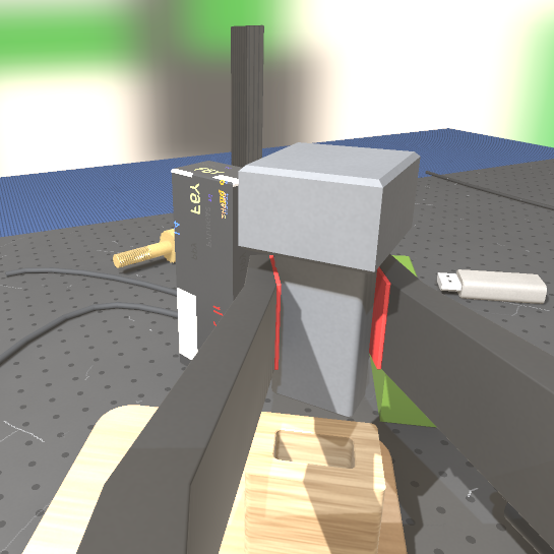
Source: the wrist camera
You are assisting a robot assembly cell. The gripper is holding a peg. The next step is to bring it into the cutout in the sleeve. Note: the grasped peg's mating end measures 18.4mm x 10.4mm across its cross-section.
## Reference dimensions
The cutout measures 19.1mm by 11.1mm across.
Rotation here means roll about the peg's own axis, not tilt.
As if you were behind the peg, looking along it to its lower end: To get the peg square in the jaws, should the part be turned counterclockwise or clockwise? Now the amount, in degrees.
counterclockwise, 30.9 degrees
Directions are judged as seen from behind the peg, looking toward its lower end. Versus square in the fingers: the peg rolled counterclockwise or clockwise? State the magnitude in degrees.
clockwise, 30.9 degrees
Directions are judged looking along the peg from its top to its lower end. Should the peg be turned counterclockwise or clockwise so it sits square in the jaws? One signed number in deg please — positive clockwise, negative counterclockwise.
-30.9
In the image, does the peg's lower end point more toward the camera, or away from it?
away
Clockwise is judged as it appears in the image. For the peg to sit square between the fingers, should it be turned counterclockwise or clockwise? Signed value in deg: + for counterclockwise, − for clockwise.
+30.9
